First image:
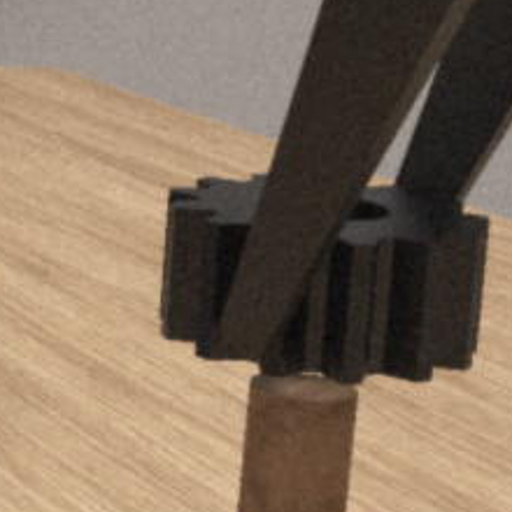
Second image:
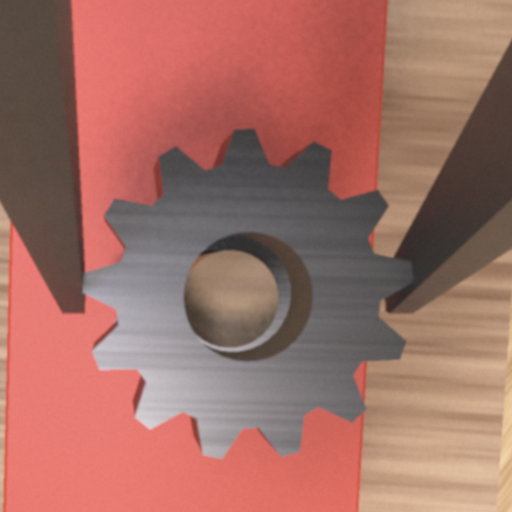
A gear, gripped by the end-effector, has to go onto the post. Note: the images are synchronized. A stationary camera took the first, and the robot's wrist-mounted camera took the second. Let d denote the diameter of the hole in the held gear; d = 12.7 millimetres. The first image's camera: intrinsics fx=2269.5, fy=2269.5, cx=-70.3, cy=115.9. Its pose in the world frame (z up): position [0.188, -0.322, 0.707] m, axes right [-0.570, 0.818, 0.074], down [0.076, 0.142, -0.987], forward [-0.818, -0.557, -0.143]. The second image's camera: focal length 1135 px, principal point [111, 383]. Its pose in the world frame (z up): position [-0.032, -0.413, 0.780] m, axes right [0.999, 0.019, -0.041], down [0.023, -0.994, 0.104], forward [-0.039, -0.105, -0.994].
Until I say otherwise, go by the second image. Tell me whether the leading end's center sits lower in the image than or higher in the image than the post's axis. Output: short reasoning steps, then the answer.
Leading end at [233, 293], post at [229, 299]
Gap along the axis ≈ 5.3 mm
Pushed straight on, it lands at [230, 292]
Its miss has a component of 6.7 px toward the top of the picture
Scale that way ≈ 8.73 px/mm
Offset = 6.7 / 8.73 = 0.8 mm
Final answer: higher

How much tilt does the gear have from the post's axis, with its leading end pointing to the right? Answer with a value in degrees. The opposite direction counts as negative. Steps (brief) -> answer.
Leading end at [233, 293]
10 mm back along its center line: [243, 296]
If it were straight, that would be at [239, 296]
The difference has a component of 4.0 px to the right
At about 9.9 px/mm, that's 4.0 / 9.9 = 0.4 mm
Its back end leans asin(0.4 / 10) = 2° that way, so its leading end points to the left
Final answer: -2
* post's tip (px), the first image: [303, 386]
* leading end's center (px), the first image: [315, 338]
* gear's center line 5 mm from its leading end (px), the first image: [319, 290]
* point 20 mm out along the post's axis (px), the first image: [323, 196]
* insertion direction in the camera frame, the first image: [-0.07, 0.99, 0.14]
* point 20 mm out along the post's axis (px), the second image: [242, 305]
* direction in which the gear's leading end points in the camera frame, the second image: [0.00, -0.10, 0.99]
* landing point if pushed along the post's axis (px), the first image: [310, 387]
